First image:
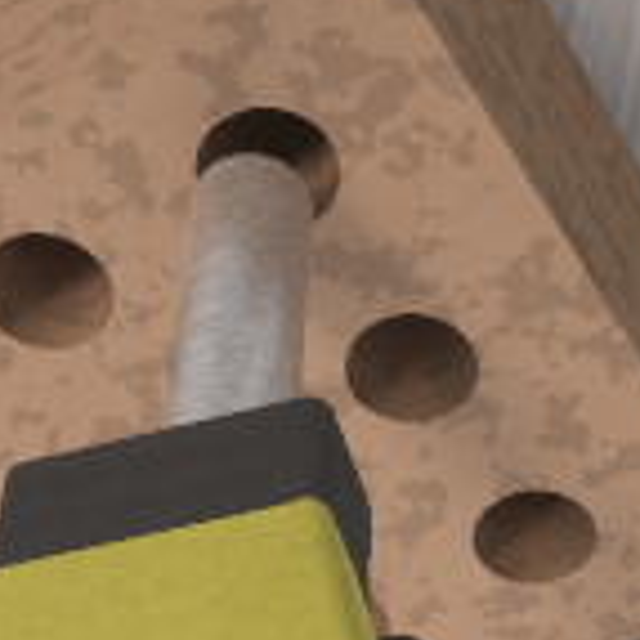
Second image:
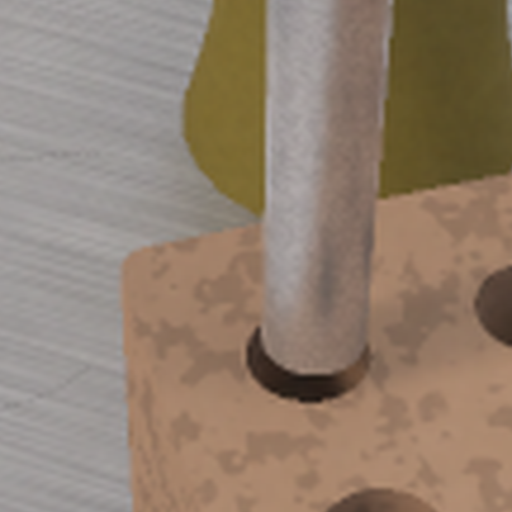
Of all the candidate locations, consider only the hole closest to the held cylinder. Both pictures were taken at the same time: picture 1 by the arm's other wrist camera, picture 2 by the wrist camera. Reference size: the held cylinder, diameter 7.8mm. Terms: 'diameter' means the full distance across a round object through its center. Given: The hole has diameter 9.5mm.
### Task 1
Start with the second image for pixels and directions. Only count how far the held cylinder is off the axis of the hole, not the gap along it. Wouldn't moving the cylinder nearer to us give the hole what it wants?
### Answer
No
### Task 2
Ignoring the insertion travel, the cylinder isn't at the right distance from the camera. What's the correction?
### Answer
Move it farther from the camera.
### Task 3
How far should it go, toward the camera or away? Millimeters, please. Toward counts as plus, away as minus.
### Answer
-1.0 mm
